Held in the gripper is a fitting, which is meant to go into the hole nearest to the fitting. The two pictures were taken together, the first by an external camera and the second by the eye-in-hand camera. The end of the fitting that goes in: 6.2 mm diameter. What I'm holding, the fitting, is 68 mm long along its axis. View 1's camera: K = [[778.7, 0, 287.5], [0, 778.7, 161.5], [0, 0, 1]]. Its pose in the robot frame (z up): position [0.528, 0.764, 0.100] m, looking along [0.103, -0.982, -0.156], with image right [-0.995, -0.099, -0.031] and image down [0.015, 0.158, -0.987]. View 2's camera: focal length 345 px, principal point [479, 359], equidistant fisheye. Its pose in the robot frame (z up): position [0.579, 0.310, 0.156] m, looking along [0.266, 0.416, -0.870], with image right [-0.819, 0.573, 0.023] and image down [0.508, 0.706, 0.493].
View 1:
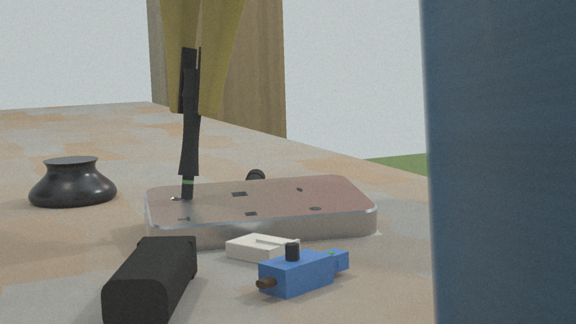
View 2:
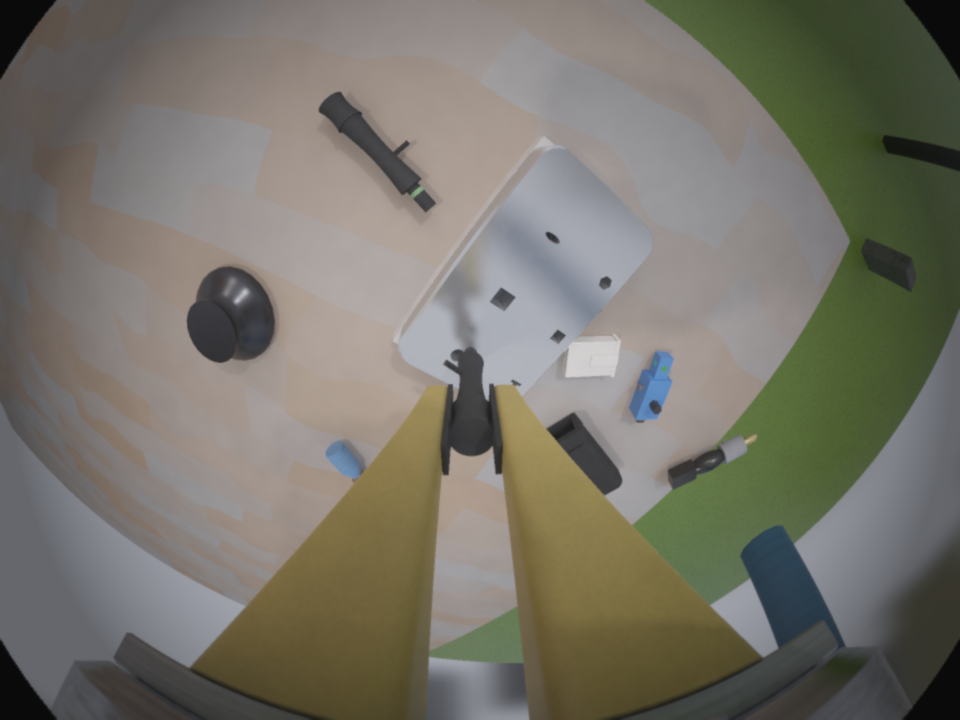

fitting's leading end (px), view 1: [186, 198]
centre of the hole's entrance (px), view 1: [177, 198]
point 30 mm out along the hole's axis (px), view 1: [175, 143]
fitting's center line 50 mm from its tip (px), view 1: [193, 103]
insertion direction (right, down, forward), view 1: [0.00, 0.96, 0.26]
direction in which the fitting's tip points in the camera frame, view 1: [-0.07, 1.00, 0.04]
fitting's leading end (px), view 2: [470, 353]
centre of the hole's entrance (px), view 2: [457, 355]
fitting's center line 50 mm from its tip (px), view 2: [471, 406]
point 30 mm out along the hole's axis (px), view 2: [462, 398]
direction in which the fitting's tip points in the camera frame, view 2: [-0.03, -0.36, 0.93]
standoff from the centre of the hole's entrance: 0.8 mm
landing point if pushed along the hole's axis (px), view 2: [470, 352]
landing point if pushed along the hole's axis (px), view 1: [186, 200]
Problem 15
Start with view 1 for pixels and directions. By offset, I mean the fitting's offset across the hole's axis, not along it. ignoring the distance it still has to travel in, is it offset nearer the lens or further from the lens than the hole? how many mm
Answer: nearer the lens, 3.4 mm
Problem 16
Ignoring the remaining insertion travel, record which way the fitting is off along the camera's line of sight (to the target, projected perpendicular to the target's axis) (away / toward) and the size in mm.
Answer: Toward, 3.4 mm
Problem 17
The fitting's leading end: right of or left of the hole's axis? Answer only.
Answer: right
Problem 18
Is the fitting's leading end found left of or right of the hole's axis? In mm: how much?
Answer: right, 4.9 mm
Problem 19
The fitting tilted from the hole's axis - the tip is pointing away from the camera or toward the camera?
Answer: toward
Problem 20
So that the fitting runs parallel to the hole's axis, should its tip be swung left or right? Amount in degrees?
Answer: right, 6°
